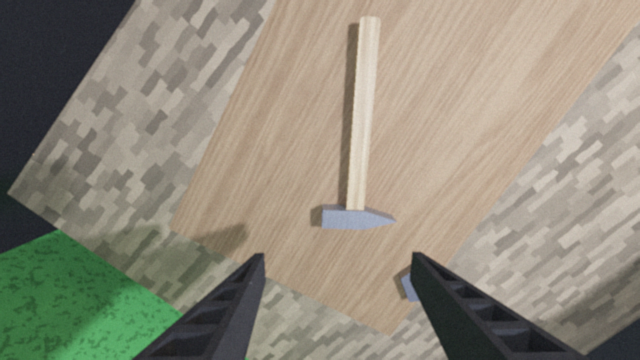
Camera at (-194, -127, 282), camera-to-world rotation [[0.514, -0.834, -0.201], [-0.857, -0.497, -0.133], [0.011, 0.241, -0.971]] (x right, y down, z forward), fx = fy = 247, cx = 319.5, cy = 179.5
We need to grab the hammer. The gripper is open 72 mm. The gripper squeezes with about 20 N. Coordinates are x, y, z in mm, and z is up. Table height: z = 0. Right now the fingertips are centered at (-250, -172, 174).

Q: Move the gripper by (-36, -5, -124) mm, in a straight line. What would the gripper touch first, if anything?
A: Nothing

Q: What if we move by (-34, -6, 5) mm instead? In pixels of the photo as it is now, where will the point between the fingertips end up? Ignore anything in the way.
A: (313, 328)

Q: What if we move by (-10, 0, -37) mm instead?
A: (324, 246)

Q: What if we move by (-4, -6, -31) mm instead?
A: (338, 247)

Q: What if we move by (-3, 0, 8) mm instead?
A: (336, 281)

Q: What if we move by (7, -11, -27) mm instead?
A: (356, 239)

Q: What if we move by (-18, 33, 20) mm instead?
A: (251, 291)

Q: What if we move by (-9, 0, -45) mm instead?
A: (325, 237)
